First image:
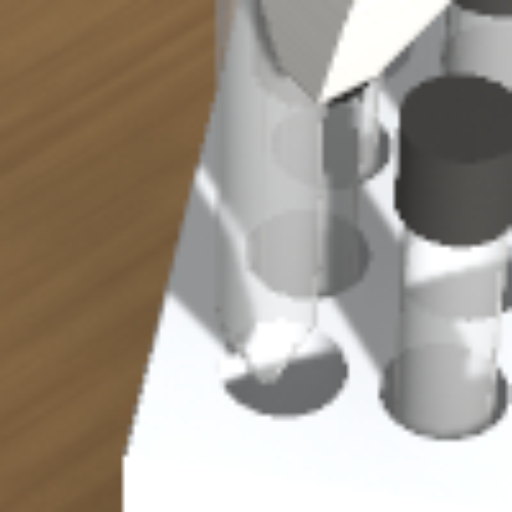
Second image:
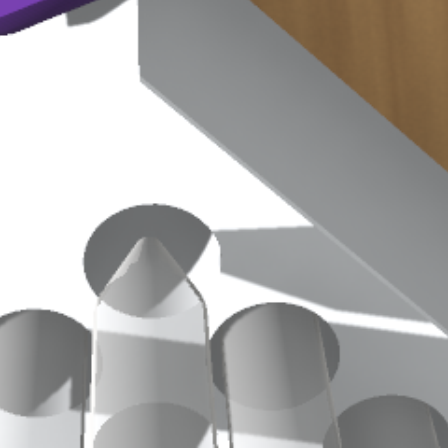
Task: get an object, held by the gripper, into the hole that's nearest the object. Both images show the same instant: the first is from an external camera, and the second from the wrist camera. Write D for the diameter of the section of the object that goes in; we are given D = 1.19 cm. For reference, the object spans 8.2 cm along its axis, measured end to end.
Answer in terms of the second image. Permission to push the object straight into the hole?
Not yet. Shift the object 0.0028 m farther from the camera. Then push it straight in.
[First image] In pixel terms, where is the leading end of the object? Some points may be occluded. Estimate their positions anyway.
(265, 373)
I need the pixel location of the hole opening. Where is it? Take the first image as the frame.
(282, 368)
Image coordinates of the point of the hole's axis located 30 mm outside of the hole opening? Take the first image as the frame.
(287, 193)
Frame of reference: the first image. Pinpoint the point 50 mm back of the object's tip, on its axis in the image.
(271, 71)
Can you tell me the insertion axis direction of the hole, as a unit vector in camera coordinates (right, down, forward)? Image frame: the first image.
[0.05, 0.74, 0.67]
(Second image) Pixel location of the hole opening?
(152, 261)
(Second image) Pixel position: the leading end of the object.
(148, 247)
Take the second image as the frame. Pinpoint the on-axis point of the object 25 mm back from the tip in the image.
(152, 426)
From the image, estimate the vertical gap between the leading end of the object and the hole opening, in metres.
0.0011 m
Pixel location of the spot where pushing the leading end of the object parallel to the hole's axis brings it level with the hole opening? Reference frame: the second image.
(148, 241)
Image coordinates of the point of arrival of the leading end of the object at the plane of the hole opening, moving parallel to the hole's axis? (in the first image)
(265, 380)
